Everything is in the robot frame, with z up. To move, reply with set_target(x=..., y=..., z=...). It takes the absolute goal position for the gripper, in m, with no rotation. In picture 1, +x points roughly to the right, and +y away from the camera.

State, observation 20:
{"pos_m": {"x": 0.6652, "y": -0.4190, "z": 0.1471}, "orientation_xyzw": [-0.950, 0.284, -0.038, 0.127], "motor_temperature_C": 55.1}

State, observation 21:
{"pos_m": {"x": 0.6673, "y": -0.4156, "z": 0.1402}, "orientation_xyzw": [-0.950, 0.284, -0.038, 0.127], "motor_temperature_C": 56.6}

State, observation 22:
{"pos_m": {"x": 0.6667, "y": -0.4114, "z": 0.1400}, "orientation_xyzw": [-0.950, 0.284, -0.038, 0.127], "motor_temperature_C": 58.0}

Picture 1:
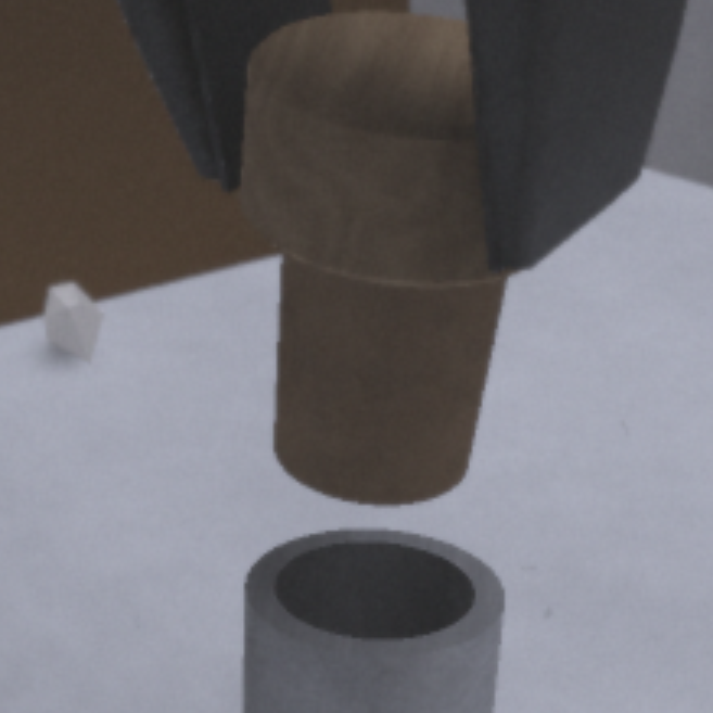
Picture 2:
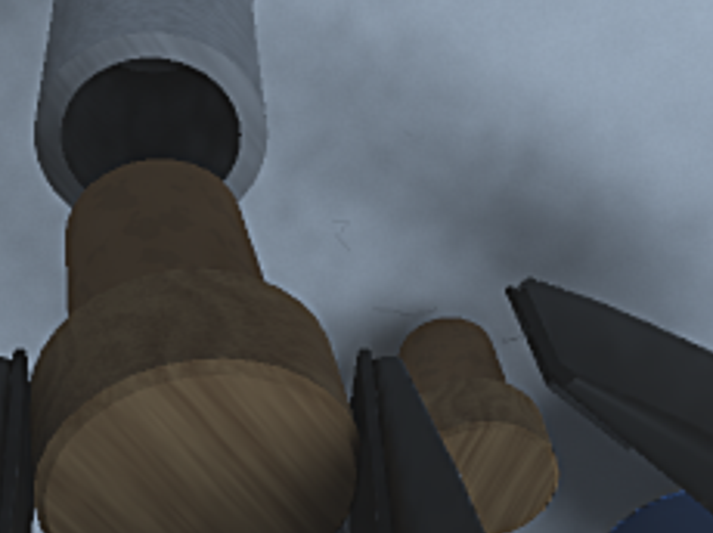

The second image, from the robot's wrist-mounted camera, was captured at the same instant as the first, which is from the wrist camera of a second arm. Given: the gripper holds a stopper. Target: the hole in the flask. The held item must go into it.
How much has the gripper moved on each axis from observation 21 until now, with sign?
{"x": -0.0006, "y": 0.0042, "z": -0.0002}

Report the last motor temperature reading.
58.0 C

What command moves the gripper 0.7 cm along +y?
set_target(x=0.6667, y=-0.4044, z=0.1400)

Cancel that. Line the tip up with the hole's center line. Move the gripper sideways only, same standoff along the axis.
set_target(x=0.6677, y=-0.4089, z=0.1400)
